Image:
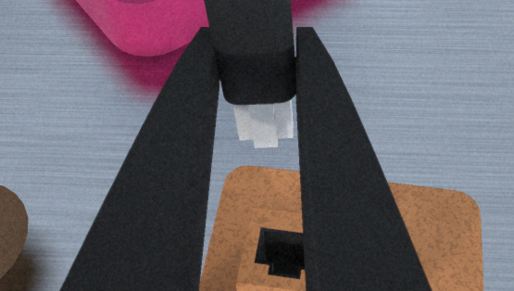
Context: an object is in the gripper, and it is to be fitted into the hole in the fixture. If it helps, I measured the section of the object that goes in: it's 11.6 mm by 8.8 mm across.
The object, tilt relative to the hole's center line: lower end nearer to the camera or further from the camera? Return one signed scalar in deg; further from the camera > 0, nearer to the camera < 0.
-0.8
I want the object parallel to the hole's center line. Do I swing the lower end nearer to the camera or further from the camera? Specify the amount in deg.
further, 0.8 degrees
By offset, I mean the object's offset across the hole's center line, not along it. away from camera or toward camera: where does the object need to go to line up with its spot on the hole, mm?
toward camera, 20.4 mm
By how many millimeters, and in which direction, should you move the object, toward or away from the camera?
20.4 mm toward the camera
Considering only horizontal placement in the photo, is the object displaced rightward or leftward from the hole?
It's displaced leftward.
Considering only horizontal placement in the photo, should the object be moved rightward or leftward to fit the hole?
It should be moved rightward.
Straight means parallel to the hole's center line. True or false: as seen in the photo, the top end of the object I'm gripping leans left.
True
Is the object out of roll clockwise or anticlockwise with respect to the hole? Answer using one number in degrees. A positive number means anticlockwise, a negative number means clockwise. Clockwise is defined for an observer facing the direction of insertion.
9.4
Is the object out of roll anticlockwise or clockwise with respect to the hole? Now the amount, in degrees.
anticlockwise, 9.4 degrees
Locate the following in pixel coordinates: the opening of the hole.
(288, 249)
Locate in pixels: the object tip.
(266, 127)
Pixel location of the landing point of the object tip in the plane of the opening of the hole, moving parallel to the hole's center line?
(269, 170)
